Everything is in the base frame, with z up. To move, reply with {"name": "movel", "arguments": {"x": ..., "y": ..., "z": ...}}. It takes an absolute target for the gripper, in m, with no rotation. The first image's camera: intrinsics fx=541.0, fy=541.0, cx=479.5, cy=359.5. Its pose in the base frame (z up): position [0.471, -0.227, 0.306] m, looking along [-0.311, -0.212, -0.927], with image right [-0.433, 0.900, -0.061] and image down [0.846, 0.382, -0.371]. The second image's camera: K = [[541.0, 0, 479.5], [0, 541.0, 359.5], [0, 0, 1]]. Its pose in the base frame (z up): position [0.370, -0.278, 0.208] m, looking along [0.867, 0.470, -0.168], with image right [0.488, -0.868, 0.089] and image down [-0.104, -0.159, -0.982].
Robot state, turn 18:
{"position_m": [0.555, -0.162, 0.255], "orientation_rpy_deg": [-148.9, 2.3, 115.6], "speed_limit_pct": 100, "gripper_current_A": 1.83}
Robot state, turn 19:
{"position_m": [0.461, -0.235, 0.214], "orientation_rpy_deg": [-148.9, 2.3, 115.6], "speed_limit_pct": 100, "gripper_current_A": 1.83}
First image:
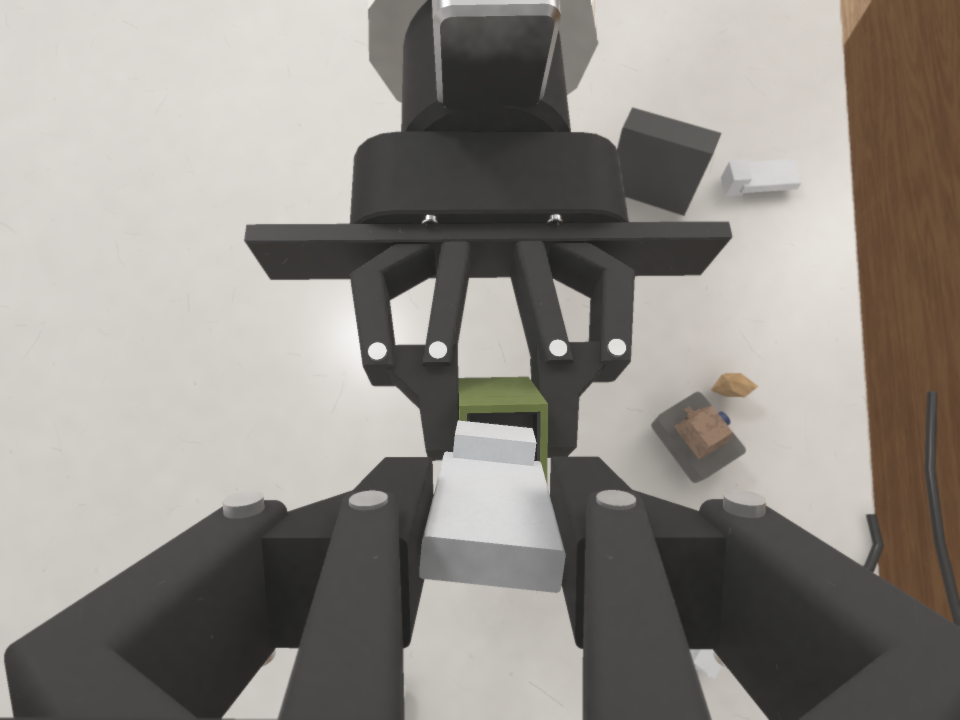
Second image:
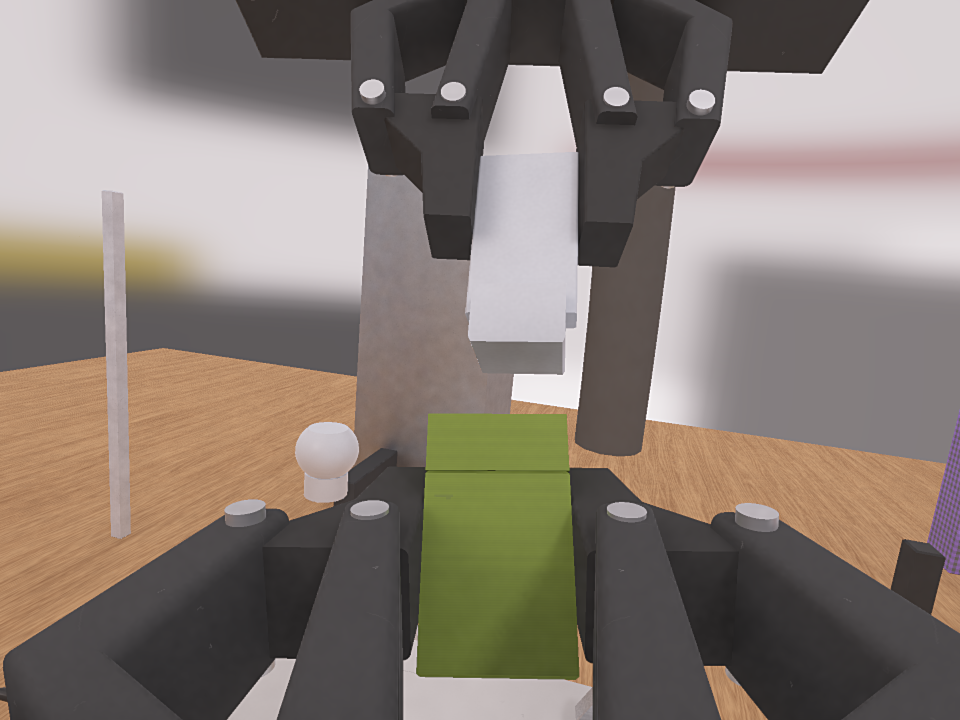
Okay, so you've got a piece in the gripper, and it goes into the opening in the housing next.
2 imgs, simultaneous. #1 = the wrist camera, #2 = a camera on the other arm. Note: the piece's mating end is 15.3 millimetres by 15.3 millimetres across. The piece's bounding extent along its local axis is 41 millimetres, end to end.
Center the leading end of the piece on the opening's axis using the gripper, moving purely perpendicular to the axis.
{"name": "movel", "arguments": {"x": 0.461, "y": -0.231, "z": 0.213}}

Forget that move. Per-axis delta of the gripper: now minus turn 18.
[-0.094, -0.073, -0.041]
